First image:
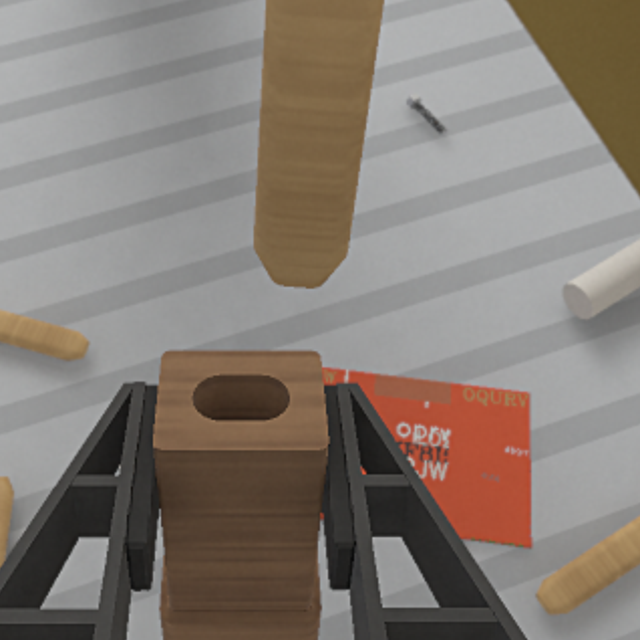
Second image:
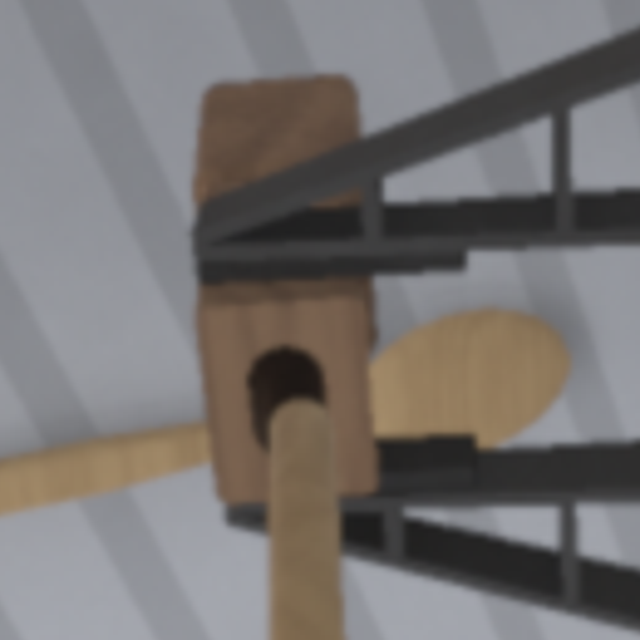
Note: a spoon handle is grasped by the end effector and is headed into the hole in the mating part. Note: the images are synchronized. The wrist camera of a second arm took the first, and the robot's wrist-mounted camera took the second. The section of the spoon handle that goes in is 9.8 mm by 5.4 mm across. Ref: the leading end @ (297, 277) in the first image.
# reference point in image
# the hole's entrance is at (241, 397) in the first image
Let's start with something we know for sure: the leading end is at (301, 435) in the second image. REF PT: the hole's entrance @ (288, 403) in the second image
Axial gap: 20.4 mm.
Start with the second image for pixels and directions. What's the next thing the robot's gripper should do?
Roll the spoon handle 5° anticlockwise, as seen from its back end. Shift the spoon handle 1.1 mm to the left and 6.0 mm away from the viewer. Then guide it straight in.
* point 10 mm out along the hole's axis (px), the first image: (241, 338)
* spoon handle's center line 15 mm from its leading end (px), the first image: (309, 155)
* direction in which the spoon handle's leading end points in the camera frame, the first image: [-0.04, 0.75, 0.66]
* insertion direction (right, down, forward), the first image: [-0.01, 0.75, 0.66]
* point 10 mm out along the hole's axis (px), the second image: (288, 447)
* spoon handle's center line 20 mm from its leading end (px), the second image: (303, 536)
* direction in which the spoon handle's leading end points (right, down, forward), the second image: [-0.05, -0.54, 0.84]
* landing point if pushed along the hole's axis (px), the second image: (299, 344)
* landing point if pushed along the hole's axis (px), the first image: (290, 407)
